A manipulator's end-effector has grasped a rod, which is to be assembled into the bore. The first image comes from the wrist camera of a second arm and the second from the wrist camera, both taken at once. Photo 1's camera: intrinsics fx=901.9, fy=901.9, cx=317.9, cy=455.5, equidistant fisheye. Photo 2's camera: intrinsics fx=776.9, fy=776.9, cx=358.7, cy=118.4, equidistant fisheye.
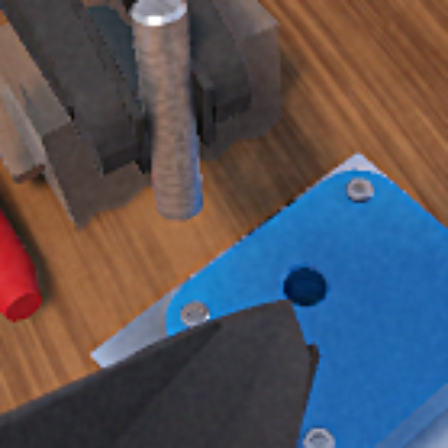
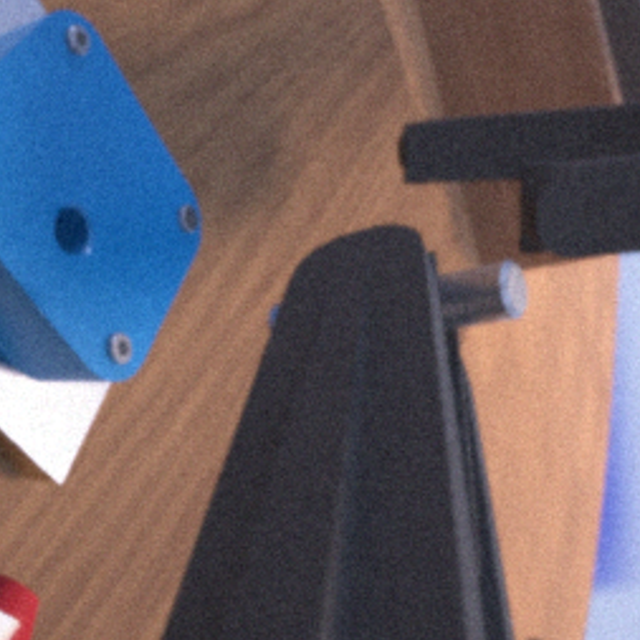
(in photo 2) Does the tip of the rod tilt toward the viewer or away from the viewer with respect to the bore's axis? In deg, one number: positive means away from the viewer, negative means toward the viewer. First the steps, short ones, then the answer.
If it were straight, the rod would be seen about 60° from end-on
It's seen about 50° from end-on
Its back end leans 60 - 50 = 10° toward the viewer, so its tip points away from the viewer
Answer: +10
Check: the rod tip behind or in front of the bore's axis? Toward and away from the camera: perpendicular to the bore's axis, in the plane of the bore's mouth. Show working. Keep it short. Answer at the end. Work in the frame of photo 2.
Photo 2: tip at [281, 326], bore at [74, 230]
Photo 1: tip at [180, 207], bore at [305, 285]
Let g be the gap along the axis, d the offset away from photo 2's camera, and s the offset downward in photo 2
s ≈ 15.3 mm
In photo 2 it looks 20.8 mm out along the axis: 0.72 g + 0.69 d - 0.07 s = 20.8
In photo 1 it looks 9.9 mm out along the axis: 0.5 g - 0.87 d - 0.02 s = 9.9
Solving: g = 26.8 mm, d = 3.7 mm
Answer: Behind
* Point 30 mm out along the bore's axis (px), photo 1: [303, 163]
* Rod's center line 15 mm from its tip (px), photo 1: [169, 114]
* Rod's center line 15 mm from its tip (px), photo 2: [390, 310]
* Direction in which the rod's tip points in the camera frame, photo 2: [-0.82, 0.26, 0.51]
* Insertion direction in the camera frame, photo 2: [-0.91, 0.21, 0.37]
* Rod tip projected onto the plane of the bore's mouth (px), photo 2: [109, 342]
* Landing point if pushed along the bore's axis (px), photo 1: [203, 309]
